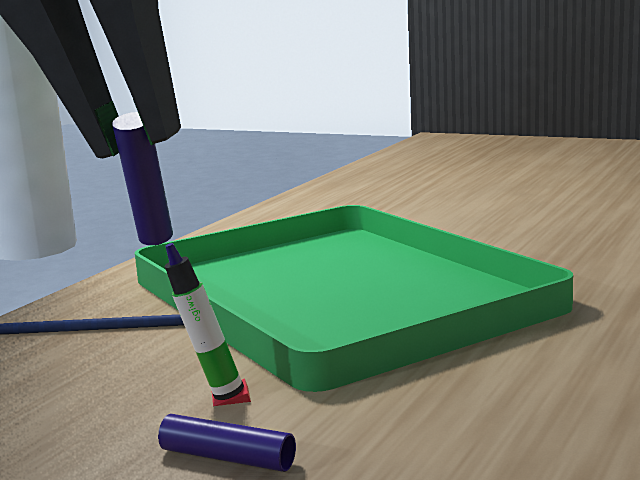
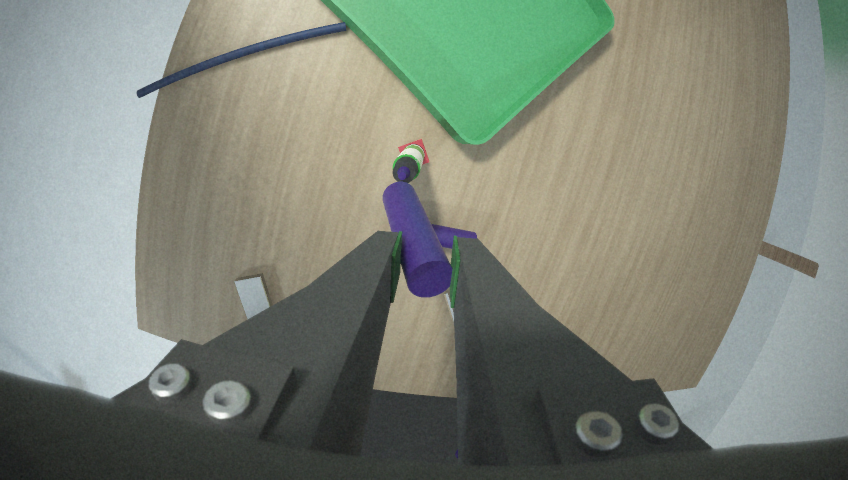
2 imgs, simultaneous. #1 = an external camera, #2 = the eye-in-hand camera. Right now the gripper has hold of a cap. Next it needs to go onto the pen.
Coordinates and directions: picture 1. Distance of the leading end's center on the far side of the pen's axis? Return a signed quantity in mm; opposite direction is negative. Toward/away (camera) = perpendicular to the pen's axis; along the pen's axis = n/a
-7
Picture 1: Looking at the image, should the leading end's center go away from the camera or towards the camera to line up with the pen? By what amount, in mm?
away, 7 mm
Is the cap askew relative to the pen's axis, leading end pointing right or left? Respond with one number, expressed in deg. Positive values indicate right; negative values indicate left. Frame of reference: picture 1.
-9
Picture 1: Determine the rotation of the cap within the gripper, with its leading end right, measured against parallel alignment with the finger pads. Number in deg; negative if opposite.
-17
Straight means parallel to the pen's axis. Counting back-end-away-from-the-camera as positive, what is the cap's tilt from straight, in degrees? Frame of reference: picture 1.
-19 degrees
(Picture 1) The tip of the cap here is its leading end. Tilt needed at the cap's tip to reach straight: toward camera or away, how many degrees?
Toward, 19°
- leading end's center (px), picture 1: (155, 236)
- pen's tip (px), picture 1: (169, 244)
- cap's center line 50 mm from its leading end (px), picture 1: (133, 132)
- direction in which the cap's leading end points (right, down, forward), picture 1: [0.08, 0.82, 0.56]
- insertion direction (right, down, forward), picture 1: [0.32, 0.90, 0.30]
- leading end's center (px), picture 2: (399, 196)
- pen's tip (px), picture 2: (402, 176)
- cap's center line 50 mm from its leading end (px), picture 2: (426, 269)
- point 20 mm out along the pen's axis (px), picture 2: (396, 185)
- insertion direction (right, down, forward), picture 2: [0.04, -0.37, 0.93]
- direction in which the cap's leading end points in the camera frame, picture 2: [-0.24, -0.57, 0.79]
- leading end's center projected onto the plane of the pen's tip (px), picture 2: (400, 192)
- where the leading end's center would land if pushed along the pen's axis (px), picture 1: (162, 251)
